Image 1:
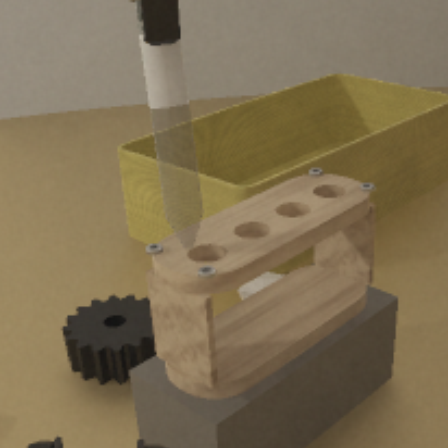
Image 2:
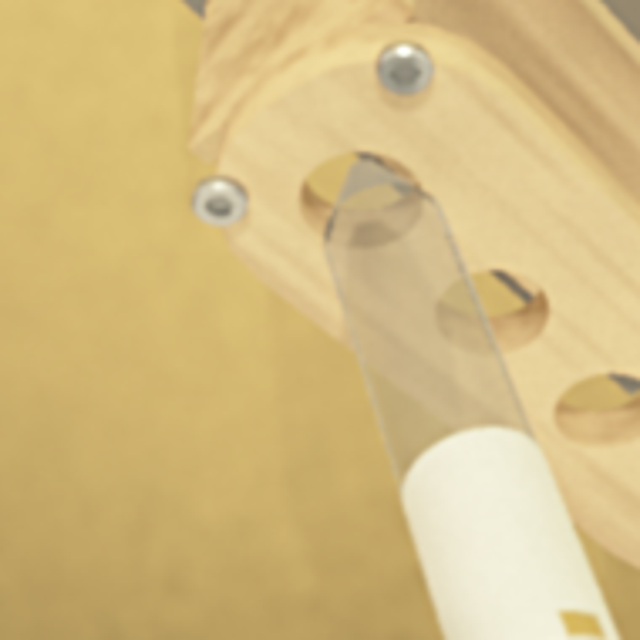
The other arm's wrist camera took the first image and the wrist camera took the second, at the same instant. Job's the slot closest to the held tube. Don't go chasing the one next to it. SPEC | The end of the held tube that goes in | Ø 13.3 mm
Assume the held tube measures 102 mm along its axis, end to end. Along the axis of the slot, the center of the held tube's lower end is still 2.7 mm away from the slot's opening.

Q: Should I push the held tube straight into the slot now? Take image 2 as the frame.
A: No. Tilt the held tube's back end 11° left and 2° away from the camera, pivoting on its tip. Shift the held tube 0.0064 m away from the camera. Then push it straight in.
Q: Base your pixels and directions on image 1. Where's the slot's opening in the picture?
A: (207, 253)
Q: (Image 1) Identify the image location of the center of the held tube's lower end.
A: (188, 247)
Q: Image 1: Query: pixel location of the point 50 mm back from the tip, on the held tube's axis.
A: (169, 106)
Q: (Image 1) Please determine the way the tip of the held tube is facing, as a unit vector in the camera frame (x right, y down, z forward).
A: [0.14, 0.94, 0.31]
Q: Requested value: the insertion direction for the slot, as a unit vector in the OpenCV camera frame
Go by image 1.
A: [0.11, 0.86, 0.49]
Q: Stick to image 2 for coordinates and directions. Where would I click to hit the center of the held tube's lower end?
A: (362, 171)
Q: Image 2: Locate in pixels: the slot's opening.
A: (361, 201)
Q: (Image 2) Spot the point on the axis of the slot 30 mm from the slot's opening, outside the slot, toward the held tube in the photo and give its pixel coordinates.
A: (362, 382)
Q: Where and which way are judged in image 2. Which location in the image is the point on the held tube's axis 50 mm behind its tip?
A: (473, 479)
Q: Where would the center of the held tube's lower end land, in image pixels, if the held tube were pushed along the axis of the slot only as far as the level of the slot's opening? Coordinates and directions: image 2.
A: (362, 156)
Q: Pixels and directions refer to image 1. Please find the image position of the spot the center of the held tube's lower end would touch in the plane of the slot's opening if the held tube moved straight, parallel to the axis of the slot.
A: (189, 254)
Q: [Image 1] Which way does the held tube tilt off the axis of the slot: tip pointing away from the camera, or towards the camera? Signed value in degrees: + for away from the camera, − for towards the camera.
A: -11
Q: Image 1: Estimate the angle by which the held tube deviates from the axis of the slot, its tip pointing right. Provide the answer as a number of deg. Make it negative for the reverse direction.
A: +2
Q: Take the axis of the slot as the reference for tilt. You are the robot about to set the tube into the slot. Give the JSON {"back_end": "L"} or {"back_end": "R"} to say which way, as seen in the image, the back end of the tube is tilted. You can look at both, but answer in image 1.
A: {"back_end": "L"}
